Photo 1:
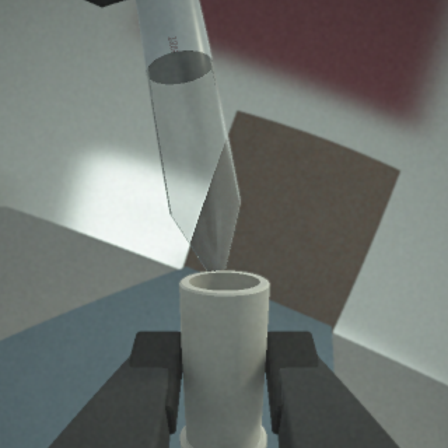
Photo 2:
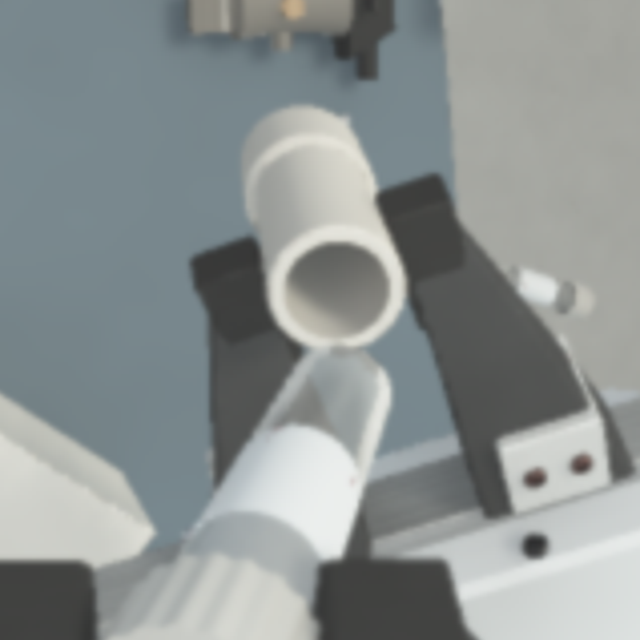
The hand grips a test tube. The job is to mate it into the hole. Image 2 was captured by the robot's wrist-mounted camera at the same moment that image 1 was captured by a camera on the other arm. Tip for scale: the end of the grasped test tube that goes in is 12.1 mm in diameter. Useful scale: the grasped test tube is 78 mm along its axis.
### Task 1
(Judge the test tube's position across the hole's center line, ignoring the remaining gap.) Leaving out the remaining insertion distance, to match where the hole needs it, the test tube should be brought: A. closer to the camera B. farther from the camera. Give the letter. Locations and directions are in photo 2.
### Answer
A
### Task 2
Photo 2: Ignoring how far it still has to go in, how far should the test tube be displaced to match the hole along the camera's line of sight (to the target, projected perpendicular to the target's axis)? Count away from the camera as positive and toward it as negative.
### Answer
-9 mm
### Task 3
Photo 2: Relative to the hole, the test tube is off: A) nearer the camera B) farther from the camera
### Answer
B
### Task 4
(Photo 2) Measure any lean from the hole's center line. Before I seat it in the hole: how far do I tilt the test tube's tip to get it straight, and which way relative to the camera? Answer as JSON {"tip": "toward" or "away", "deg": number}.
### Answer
{"tip": "toward", "deg": 14}
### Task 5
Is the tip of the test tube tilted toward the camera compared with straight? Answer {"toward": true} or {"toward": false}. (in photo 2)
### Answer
{"toward": false}
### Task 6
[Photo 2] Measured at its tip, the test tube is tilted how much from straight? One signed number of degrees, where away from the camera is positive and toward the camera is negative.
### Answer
+14°
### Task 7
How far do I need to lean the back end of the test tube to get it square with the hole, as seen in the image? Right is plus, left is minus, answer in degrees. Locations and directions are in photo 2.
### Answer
12°
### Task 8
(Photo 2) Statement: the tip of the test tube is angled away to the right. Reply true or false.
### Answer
true
